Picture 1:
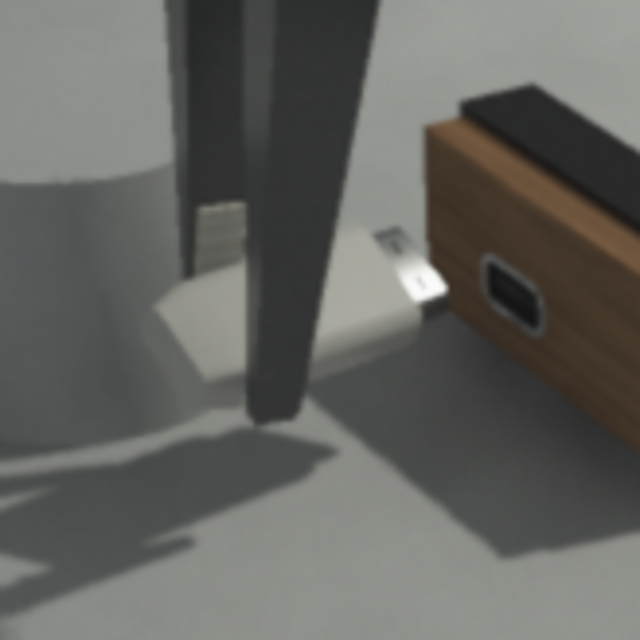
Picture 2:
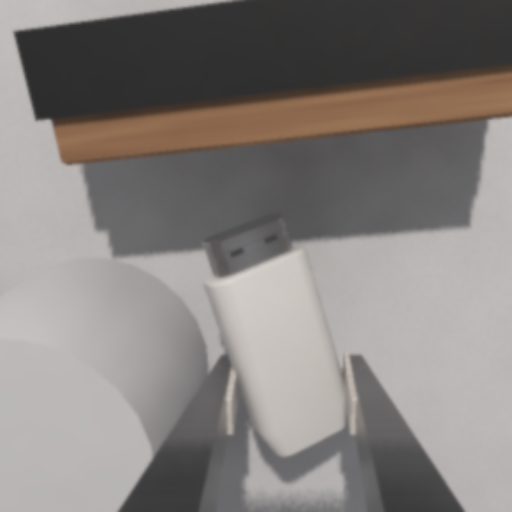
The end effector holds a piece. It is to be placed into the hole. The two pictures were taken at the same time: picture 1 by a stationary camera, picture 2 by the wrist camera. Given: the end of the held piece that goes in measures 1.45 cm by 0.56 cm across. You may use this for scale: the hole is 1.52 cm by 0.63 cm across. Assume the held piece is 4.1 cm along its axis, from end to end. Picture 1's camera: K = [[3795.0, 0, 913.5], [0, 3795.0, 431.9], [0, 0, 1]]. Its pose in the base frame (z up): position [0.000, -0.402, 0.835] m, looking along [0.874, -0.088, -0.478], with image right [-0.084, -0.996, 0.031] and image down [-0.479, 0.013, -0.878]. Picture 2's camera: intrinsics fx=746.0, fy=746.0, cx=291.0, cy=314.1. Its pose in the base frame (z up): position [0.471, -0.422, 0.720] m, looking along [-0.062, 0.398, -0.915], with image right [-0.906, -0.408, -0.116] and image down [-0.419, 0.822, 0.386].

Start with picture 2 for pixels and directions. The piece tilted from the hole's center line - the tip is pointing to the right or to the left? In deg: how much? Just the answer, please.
left, 9 degrees

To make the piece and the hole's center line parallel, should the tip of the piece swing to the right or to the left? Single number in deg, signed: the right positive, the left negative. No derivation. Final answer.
9

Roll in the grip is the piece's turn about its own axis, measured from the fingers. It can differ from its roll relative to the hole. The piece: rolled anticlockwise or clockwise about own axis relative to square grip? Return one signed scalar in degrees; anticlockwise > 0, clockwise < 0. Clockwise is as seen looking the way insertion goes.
-26

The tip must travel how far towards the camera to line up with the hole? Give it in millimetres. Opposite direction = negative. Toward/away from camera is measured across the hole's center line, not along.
-7.2

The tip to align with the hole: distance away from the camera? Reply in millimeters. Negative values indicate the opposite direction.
7.2

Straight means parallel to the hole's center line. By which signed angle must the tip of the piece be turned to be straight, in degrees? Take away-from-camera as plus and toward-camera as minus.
-3°

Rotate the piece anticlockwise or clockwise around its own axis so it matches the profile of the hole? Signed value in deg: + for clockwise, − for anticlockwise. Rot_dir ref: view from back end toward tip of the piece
-33
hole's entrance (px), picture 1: (512,295)
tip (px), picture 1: (418,271)
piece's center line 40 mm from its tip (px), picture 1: (180,356)
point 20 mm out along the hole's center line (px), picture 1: (388,329)
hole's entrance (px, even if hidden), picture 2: (240,131)
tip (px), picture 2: (242,227)
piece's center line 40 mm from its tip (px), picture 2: (306,429)
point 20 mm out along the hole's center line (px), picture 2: (256,244)
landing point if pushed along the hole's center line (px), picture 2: (229,139)
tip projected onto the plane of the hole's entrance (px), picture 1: (510,246)

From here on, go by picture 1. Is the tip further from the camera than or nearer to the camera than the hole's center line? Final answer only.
nearer
